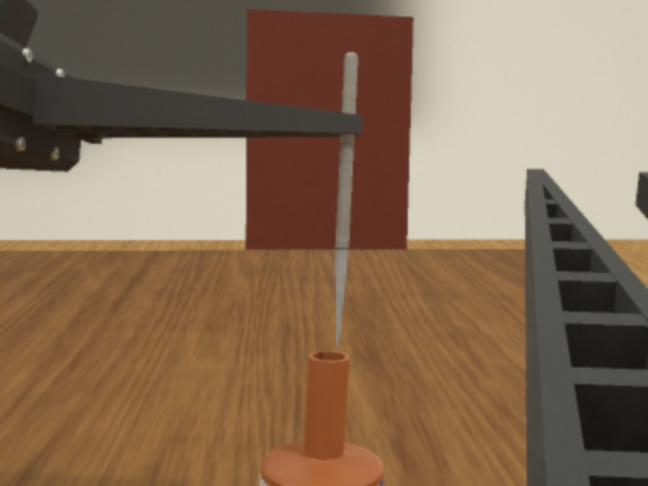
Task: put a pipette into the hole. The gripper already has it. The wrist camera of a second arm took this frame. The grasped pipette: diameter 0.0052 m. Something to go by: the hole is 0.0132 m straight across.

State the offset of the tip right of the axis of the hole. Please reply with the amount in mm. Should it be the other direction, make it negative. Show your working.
Tip at [337, 345], hole at [329, 356]
Gap along the axis ≈ 5.4 mm
Pushed straight in, it lands at [336, 359]
Its miss has a component of 7.7 px right
Scale that way ≈ 2.52 px/mm
Offset = 7.7 / 2.52 = 3.1 mm
Answer: 3.1

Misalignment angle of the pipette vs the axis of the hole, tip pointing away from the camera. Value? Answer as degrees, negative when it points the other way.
-5
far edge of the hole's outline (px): [329, 351]
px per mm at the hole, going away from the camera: 0.7
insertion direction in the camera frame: [-0.06, 1.00, 0.04]
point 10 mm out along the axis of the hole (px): [330, 331]
